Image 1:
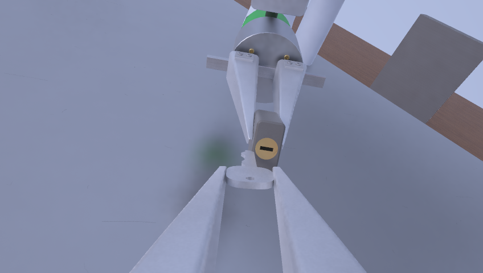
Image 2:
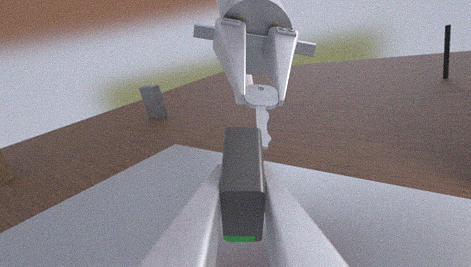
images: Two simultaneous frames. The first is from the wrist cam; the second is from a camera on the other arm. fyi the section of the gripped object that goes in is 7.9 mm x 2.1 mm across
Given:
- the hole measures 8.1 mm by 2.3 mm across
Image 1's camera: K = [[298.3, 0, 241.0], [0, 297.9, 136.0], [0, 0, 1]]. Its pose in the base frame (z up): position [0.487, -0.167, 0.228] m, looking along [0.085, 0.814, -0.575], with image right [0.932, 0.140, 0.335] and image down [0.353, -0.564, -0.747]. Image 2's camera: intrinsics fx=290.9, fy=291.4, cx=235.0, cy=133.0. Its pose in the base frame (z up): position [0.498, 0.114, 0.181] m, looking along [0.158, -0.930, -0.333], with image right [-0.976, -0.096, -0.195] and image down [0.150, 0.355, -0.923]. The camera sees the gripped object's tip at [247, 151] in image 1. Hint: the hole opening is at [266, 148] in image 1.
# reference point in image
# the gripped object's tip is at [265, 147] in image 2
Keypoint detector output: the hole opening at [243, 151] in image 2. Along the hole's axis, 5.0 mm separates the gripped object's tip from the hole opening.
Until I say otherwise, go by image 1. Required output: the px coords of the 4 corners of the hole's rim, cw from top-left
[260, 145], [273, 148], [272, 151], [259, 149]
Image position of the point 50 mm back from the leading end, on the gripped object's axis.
[250, 181]
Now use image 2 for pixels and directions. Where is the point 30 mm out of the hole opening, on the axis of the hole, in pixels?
[243, 114]
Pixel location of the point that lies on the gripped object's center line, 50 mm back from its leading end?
[260, 90]
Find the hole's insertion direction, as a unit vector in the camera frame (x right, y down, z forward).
[-0.02, 0.66, -0.75]
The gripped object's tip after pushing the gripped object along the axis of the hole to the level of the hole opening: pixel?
[266, 154]
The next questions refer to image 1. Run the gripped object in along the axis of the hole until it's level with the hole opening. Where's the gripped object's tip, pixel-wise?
[247, 149]
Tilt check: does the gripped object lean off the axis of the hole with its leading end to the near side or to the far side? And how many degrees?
far side, 3 degrees
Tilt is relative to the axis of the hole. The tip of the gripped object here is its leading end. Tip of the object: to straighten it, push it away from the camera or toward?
Toward
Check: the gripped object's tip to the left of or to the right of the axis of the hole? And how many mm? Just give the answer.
left, 12 mm
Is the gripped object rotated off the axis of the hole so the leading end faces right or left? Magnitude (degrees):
left, 1 degree
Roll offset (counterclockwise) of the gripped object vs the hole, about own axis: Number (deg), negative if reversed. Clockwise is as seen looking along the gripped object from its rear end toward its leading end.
6
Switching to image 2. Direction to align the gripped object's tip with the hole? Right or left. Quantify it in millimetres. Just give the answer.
left, 12 mm
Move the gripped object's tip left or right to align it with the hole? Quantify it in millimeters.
left, 12 mm
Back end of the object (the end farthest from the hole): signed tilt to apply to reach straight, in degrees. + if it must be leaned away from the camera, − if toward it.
3°
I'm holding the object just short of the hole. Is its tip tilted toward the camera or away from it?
Away from the camera.
